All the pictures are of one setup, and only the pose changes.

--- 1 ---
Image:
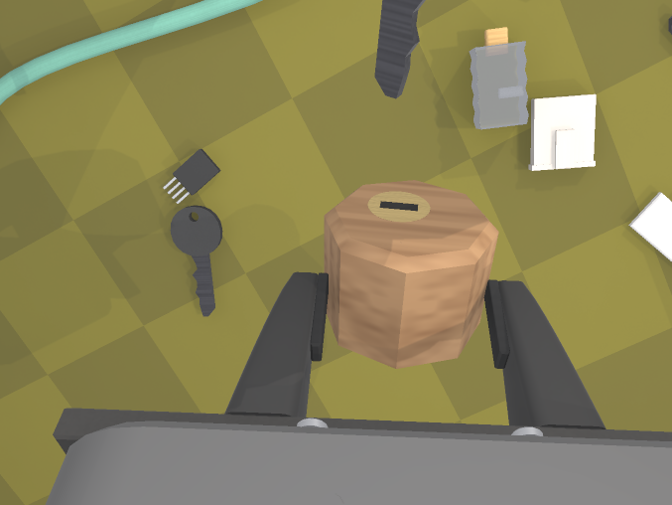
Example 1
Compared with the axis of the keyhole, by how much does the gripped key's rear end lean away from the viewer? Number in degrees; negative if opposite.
-5
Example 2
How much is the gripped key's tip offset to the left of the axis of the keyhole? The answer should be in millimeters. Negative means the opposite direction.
3
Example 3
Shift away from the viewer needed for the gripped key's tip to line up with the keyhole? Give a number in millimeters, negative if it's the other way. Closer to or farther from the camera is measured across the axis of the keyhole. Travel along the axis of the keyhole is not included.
0

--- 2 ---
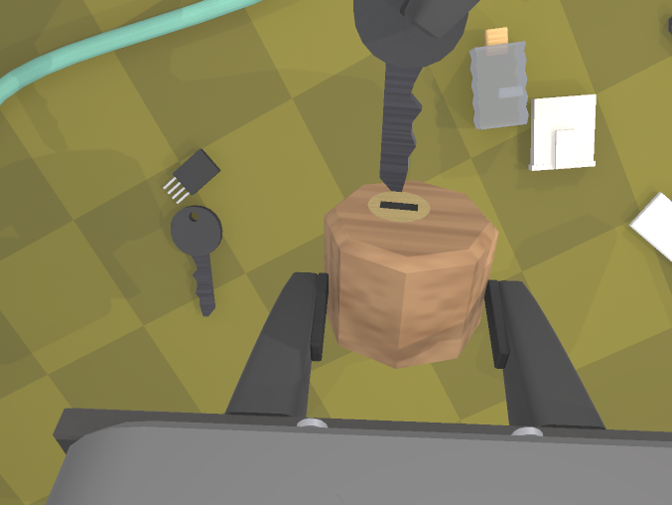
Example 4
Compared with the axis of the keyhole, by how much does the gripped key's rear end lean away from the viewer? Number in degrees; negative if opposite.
-2
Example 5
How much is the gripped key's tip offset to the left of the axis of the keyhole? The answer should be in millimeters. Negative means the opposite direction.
1
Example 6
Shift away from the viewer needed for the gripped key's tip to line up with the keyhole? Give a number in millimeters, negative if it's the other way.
-2

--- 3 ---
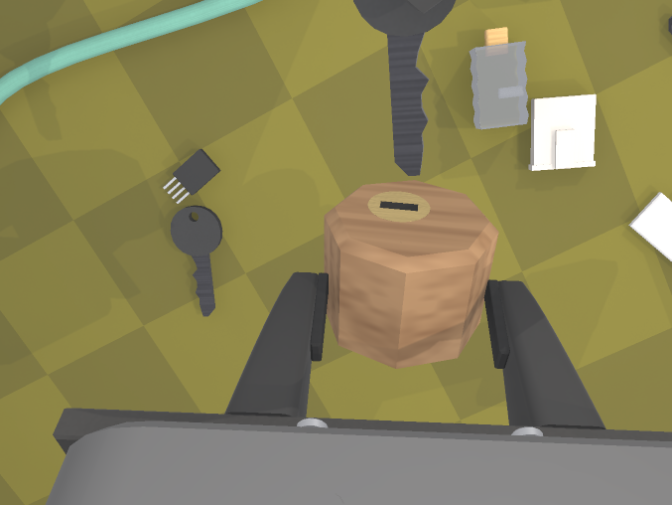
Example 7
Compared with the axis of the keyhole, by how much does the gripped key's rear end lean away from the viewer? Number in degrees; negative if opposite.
13
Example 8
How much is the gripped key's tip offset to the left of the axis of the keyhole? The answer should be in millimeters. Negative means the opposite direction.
-3
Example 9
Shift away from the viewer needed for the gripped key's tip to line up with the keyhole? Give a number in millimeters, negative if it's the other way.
1

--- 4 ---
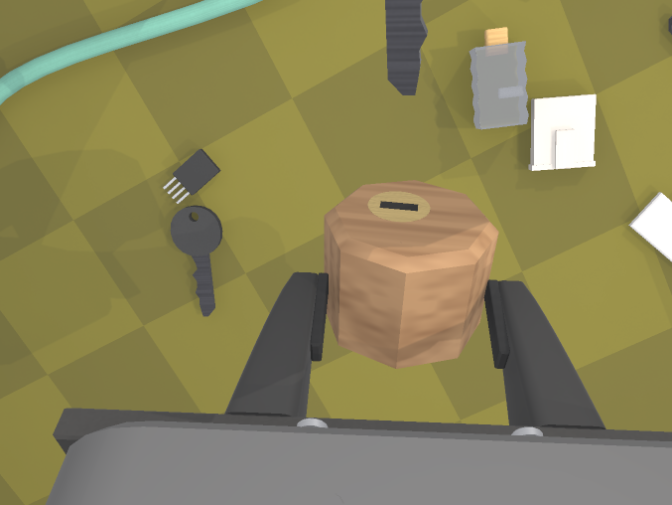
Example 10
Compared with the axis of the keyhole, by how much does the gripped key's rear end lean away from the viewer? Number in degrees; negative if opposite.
-5
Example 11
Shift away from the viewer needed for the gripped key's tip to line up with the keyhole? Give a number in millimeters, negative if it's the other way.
4

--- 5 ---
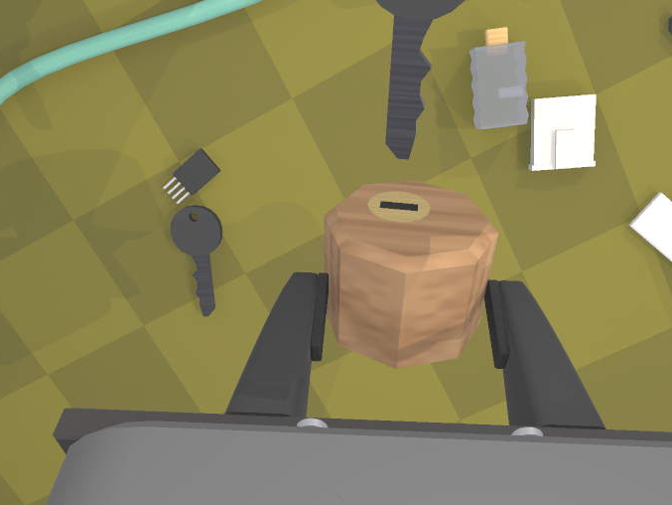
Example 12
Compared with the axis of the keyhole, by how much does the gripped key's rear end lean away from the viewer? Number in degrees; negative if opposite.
0
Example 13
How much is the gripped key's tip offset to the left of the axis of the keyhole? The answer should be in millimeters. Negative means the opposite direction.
0
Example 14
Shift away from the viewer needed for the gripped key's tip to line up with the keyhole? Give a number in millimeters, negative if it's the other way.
0

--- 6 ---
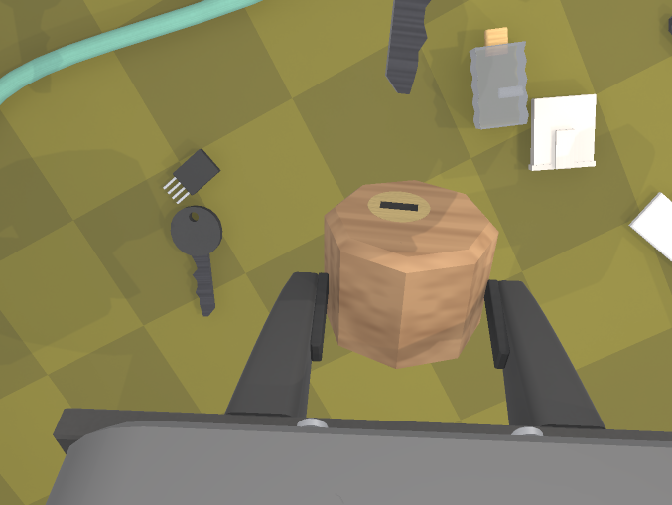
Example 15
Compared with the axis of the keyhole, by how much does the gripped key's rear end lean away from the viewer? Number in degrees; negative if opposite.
15
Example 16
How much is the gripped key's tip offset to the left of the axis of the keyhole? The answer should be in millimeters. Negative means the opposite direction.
1
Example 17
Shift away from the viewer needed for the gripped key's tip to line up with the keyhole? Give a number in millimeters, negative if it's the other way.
-5

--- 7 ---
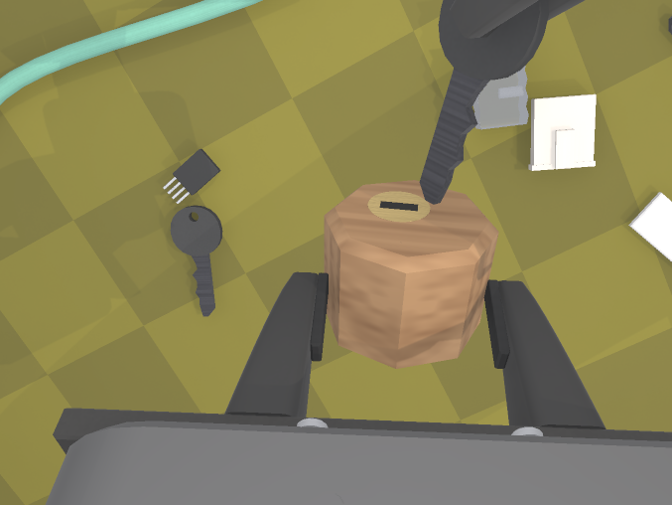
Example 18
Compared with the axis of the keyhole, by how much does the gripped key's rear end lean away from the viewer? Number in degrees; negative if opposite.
6
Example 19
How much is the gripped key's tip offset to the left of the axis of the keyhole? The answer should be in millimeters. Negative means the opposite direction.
-7
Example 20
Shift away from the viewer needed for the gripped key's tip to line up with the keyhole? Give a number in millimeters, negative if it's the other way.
0

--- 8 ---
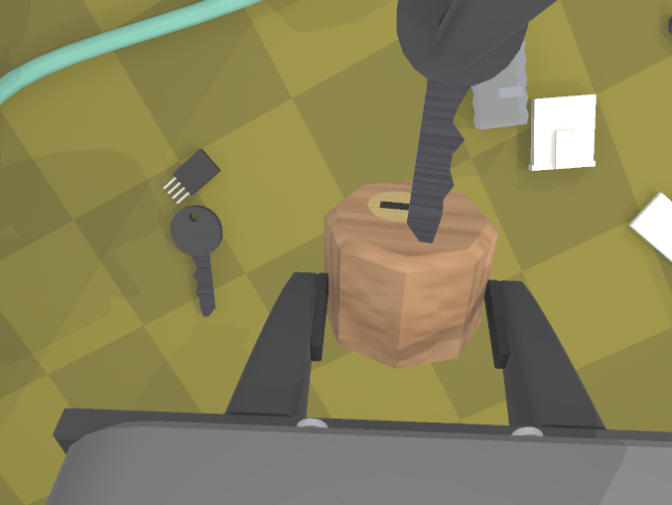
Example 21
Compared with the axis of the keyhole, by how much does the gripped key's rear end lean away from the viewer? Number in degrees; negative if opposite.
16
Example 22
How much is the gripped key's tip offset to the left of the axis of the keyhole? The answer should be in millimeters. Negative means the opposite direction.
-6
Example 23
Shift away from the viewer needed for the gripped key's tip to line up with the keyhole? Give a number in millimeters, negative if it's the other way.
24
